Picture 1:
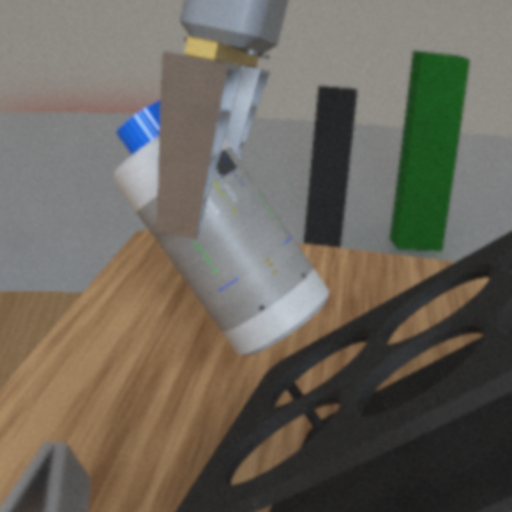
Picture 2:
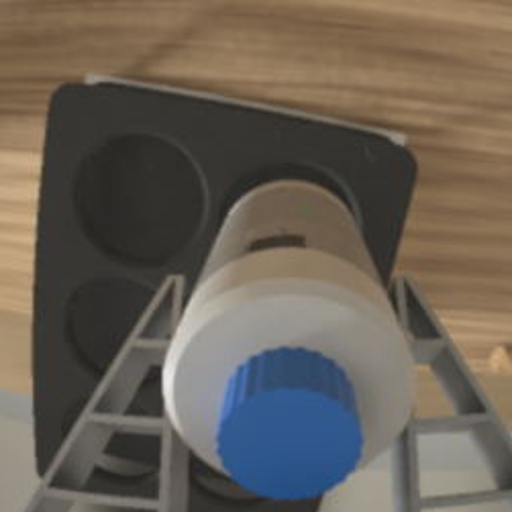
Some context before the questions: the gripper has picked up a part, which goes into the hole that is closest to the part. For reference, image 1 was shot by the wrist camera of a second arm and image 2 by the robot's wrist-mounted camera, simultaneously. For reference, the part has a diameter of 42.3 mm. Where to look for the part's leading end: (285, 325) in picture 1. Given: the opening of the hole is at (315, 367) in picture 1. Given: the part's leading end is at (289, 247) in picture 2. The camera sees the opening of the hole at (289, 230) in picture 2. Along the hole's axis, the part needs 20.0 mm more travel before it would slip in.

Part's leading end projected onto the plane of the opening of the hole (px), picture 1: (314, 367)
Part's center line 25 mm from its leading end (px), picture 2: (289, 276)

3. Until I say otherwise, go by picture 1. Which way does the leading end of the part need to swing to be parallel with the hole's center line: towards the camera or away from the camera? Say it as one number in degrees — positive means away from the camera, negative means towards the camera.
0

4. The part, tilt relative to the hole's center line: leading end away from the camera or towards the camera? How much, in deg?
0°
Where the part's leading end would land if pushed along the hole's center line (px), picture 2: (289, 229)
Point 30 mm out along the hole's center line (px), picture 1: (271, 303)
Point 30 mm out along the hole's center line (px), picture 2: (289, 258)
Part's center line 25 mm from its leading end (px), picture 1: (247, 271)
